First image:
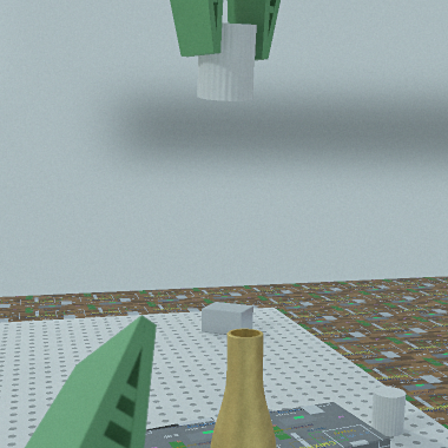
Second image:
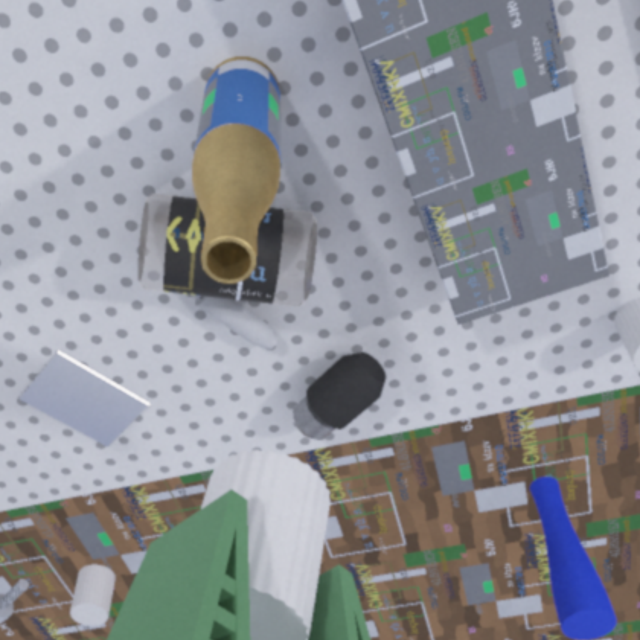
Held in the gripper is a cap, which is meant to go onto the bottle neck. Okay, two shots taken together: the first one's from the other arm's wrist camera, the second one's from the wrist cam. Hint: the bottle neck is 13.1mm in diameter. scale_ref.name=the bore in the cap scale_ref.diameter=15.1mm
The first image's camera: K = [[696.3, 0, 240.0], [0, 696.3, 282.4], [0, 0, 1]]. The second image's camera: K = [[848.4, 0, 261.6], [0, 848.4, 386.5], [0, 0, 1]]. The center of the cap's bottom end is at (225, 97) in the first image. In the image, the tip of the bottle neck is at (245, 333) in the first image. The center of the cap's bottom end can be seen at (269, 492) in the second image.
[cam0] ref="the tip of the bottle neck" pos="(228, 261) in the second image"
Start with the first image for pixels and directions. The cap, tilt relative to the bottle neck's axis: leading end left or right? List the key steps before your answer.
Leading end at (225, 97)
20 mm back along its center line: (227, 37)
If it were straight, that would be at (225, 37)
The difference has a component of 1.8 px right
At about 2.93 px/mm, that's 1.8 / 2.93 = 0.6 mm
Its back end leans asin(0.6 / 20) = 2° that way, so its leading end points left
So: Left

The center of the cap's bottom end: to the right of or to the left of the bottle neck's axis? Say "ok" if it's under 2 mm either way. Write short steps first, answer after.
Leading end at (225, 97), bottle neck at (245, 333)
Gap along the axis ≈ 82.2 mm
Pushed straight on, it lands at (222, 325)
Its miss has a component of 22.6 px left
Scale that way ≈ 2.73 px/mm
Offset = 22.6 / 2.73 = 8.3 mm
So: Left

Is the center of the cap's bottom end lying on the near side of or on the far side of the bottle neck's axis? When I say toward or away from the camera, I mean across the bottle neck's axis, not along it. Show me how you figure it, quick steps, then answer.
The first image: leading end at (225, 97), bottle neck at (245, 333)
The second image: leading end at (269, 492), bottle neck at (228, 261)
Let g be the gap along the axis, d the offset away from the first image's camera, and s the offset to the right in the first image
s ≈ -8.3 mm
In the first image it looks 81.9 mm out along the axis: 0.96 g + 0.27 d = 81.9
In the second image it looks 9.5 mm across the axis (right is positive): 0.99 d + 0.1 s = 9.5
Solving: g = 82.4 mm, d = 10.4 mm
So: Far side

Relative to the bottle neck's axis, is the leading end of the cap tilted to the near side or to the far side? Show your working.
If it were straight, the cap would be seen about 93° from end-on
It's seen about 84° from end-on
Its back end leans 93 - 84 = 9° to the near side, so its leading end points to the far side
So: Far side
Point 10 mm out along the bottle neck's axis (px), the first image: (245, 305)
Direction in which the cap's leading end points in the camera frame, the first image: [-0.05, 0.93, 0.36]
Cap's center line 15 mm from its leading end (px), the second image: (251, 570)
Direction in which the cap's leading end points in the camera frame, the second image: [0.18, -0.66, 0.73]
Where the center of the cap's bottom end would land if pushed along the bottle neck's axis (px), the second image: (272, 230)

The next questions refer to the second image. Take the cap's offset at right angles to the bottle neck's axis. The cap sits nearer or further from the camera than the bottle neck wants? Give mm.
Nearer, 8.9 mm.

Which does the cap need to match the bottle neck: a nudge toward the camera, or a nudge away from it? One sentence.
It needs a nudge away from the camera.

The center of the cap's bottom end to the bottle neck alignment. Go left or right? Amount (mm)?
Left, 10.0 mm

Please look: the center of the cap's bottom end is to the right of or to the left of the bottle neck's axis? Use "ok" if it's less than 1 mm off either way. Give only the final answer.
Right
